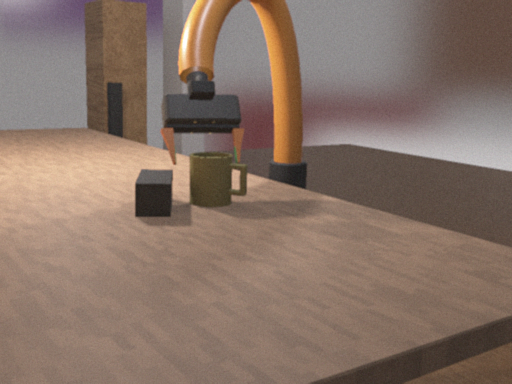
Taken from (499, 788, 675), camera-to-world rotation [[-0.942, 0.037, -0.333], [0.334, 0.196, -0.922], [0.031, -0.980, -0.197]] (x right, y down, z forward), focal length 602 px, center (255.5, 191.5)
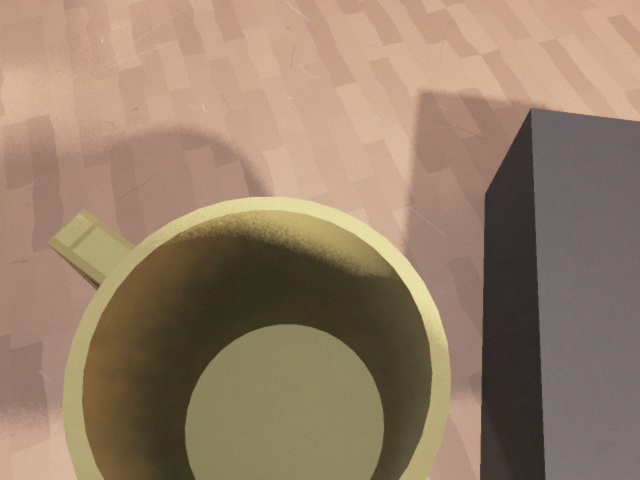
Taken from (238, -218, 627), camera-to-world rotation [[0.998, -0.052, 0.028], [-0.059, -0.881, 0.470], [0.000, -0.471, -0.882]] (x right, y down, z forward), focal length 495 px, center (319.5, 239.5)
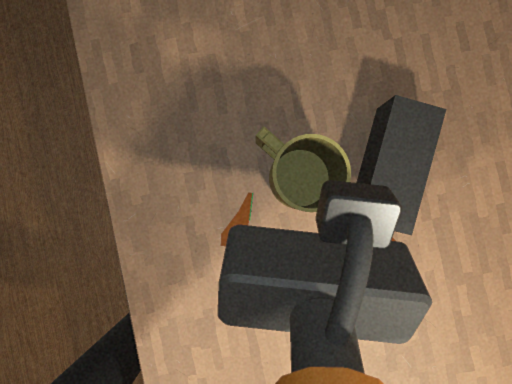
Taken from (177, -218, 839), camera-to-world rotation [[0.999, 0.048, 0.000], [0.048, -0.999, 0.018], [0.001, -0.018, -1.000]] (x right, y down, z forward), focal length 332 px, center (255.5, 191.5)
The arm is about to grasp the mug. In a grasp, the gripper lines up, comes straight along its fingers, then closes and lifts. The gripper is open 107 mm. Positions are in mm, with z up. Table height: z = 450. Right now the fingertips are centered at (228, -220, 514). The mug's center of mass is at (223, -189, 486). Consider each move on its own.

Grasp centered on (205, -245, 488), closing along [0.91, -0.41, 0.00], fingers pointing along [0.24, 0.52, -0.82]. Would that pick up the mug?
No

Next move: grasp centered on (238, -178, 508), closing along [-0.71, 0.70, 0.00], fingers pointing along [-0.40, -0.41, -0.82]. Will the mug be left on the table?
No.

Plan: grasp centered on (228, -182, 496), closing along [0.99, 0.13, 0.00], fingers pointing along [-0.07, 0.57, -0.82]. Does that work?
Yes

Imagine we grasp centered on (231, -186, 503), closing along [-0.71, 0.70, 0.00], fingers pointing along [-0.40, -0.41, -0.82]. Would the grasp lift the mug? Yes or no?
Yes

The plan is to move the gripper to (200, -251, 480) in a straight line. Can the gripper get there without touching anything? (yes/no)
yes
